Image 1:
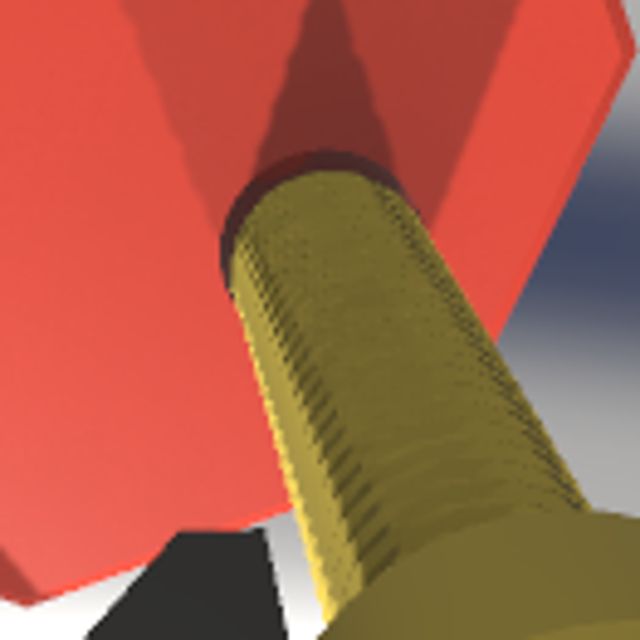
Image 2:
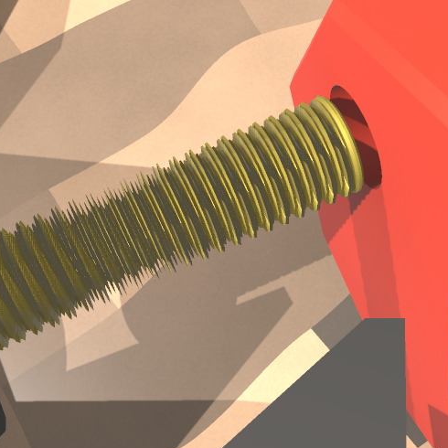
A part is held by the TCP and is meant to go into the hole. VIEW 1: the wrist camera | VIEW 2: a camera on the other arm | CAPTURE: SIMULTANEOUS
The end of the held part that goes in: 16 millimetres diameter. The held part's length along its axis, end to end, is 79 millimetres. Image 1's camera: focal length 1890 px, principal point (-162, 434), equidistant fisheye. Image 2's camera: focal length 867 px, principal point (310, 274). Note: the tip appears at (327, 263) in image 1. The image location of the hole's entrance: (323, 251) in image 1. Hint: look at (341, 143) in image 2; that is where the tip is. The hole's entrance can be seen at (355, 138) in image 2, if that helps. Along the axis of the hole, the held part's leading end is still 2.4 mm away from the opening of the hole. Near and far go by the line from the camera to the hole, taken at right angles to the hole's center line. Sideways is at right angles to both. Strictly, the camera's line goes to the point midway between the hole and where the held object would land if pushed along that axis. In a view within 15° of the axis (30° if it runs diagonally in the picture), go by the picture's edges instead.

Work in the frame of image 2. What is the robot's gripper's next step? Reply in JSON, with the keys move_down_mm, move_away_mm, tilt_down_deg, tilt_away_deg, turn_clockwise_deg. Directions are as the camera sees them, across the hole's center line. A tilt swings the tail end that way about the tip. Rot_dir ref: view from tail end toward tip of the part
{"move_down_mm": 0.1, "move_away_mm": 0.1, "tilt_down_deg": 0, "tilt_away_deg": 0, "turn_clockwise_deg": 0}
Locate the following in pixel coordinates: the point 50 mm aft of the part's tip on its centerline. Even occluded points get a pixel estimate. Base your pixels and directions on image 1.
(458, 564)
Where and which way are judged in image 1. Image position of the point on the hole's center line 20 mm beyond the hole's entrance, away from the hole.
(364, 343)
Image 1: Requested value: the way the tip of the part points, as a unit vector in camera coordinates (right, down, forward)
[0.09, -0.41, 0.91]
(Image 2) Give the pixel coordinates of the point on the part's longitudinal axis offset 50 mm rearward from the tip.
(23, 280)
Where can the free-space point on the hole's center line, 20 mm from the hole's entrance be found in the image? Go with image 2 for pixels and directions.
(234, 190)
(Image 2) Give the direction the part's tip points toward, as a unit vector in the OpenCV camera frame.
[0.90, -0.41, 0.18]
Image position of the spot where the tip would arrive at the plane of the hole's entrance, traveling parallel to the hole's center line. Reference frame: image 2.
(355, 137)
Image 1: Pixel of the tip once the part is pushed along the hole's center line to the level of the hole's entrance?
(323, 253)
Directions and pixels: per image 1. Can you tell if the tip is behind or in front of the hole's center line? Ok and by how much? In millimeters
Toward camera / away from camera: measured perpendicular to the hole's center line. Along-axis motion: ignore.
behind, 0.2 mm
